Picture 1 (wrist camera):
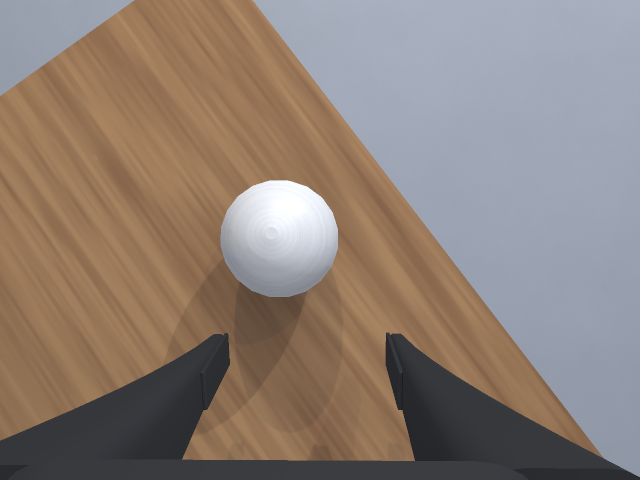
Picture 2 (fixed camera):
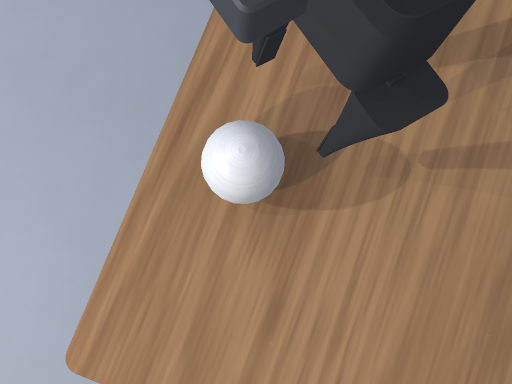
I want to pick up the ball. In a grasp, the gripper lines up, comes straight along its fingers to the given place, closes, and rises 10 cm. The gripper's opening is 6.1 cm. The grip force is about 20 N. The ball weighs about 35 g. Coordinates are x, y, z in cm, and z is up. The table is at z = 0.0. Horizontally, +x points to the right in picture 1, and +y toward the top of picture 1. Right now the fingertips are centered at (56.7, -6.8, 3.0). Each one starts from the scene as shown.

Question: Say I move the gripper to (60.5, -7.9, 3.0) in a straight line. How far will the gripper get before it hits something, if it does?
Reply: All the way

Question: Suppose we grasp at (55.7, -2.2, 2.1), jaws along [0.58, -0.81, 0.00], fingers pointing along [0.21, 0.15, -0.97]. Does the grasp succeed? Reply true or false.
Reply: true

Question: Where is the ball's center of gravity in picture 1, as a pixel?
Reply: (280, 238)

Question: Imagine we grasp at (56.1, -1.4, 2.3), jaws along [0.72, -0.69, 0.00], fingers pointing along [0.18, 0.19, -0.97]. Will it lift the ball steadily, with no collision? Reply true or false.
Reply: true

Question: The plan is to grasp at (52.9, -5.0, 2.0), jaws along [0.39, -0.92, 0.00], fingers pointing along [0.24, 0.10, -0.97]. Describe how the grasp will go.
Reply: The fingers miss it, and close on air.

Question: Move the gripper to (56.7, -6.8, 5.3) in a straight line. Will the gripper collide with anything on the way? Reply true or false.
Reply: false

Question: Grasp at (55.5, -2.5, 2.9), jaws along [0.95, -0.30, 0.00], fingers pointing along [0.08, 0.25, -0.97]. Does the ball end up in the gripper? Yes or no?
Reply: Yes
